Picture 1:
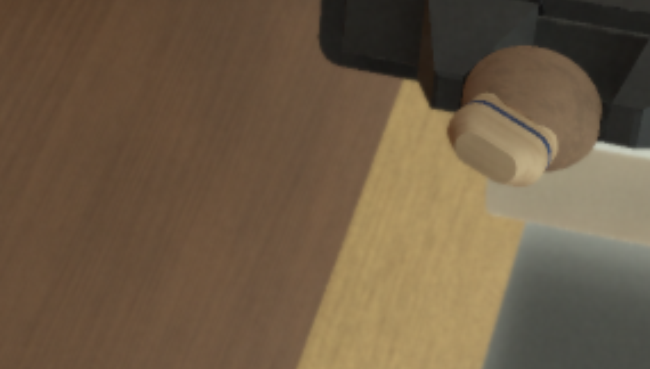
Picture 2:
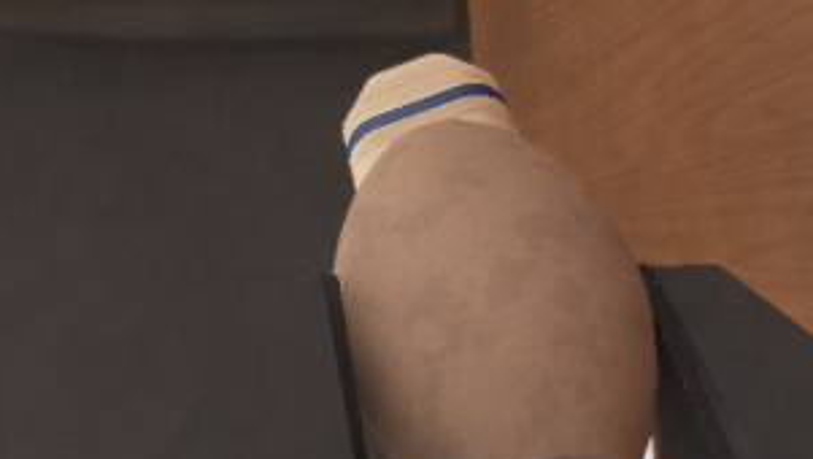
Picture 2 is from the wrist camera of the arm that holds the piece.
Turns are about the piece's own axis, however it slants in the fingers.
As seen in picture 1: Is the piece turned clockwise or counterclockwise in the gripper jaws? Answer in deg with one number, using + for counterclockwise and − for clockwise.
-21
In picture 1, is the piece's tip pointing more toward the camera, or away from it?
toward
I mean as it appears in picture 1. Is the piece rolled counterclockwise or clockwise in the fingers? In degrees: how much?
clockwise, 21°
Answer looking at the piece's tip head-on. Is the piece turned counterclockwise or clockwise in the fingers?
clockwise
